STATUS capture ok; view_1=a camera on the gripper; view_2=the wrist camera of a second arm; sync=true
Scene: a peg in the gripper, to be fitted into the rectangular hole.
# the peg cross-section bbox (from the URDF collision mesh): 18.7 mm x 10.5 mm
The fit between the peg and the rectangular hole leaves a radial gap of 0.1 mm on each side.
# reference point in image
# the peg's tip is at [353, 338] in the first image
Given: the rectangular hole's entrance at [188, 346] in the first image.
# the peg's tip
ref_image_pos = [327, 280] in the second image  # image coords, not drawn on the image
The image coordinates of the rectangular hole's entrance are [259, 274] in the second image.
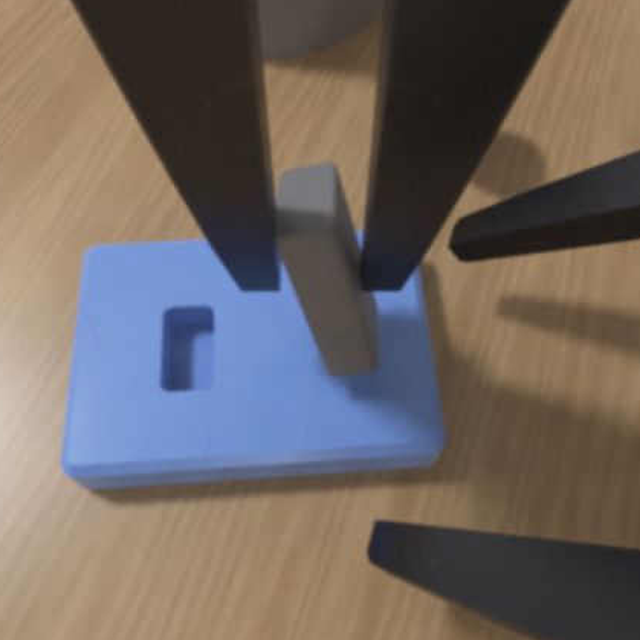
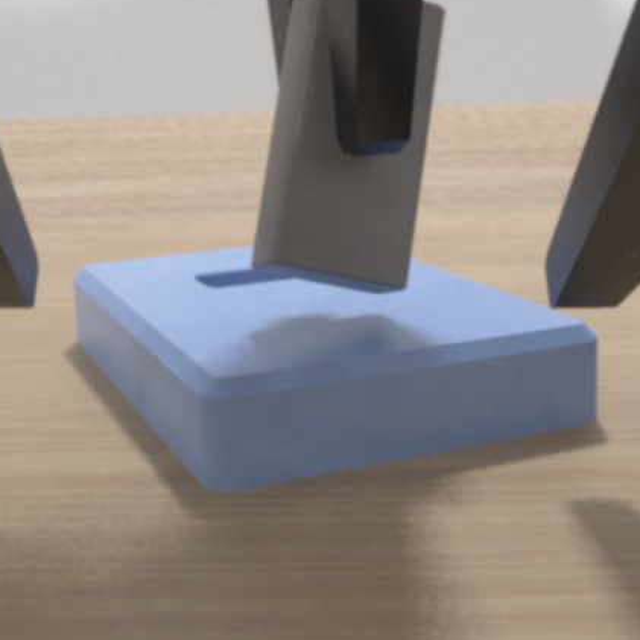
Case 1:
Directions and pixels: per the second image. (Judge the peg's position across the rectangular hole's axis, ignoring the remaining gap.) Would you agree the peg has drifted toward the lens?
Yes

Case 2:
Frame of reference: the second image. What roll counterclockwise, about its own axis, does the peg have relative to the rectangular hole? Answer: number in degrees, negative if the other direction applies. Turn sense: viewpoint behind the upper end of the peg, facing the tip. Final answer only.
-4

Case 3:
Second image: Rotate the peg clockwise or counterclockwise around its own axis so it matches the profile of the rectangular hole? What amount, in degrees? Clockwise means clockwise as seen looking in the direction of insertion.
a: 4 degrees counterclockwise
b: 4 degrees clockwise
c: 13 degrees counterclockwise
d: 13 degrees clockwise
a

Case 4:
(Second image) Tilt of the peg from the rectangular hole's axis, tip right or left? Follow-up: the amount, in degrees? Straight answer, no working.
11 degrees left

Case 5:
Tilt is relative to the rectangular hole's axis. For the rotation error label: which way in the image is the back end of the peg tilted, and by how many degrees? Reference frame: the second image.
Right, 11°

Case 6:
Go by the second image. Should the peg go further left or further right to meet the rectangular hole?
left

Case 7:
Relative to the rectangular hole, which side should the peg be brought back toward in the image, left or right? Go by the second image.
Left

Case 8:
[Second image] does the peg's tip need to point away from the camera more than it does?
yes

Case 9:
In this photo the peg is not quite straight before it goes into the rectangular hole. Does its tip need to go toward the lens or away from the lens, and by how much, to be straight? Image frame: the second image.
Away from the lens, 19°
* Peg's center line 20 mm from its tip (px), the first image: [329, 270]
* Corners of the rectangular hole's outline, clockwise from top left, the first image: [164, 307], [214, 304], [213, 388], [160, 391]
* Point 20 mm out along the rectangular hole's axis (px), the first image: [171, 304]
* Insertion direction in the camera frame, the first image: [-0.01, 0.50, 0.86]
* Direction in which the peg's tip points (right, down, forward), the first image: [0.25, 0.71, 0.66]
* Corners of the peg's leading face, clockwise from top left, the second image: [250, 270], [273, 264], [406, 290], [376, 294]
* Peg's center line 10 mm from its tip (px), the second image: [339, 203]
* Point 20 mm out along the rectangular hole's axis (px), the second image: [253, 146]
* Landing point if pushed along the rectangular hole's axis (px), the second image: [329, 325]
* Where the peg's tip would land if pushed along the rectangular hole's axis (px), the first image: [351, 349]

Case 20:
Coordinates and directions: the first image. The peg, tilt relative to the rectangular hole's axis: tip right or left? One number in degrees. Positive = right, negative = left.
+12

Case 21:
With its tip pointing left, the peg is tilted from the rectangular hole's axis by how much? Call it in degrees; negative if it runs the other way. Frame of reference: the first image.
-12
